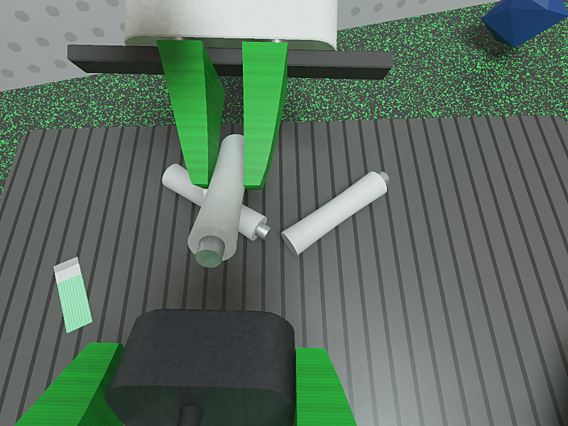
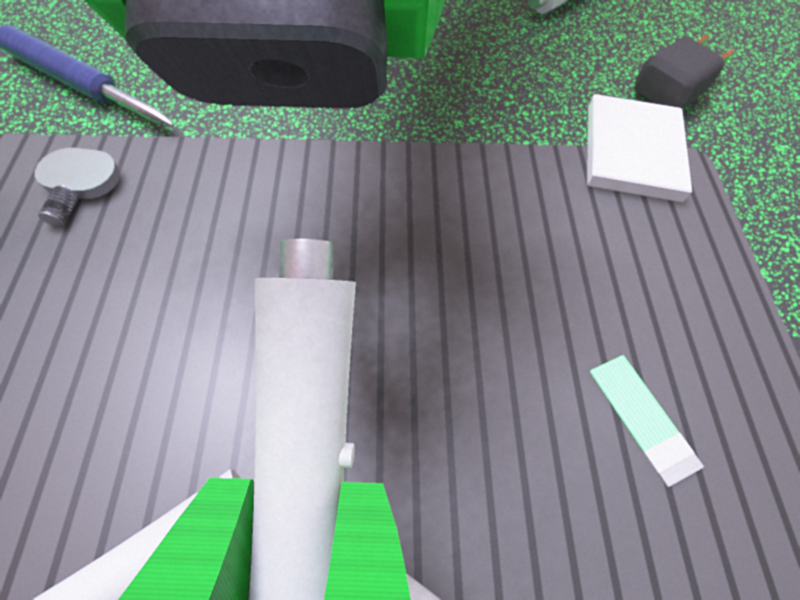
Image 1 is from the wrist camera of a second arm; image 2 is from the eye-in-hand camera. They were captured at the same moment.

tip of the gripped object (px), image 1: (208, 258)
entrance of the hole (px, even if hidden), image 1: (208, 333)
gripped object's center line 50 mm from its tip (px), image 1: (232, 167)
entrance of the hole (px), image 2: (279, 75)
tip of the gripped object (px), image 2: (307, 242)
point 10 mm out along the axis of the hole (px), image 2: (277, 144)
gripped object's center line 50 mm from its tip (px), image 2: (296, 585)
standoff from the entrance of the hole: 24 mm
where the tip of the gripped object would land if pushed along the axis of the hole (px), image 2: (312, 79)
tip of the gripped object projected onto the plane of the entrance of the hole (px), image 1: (188, 335)
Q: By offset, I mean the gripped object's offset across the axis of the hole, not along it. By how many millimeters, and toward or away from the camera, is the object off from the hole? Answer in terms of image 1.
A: 2 mm away from the camera.
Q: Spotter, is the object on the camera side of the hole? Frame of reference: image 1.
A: No
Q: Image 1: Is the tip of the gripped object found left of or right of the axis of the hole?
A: left
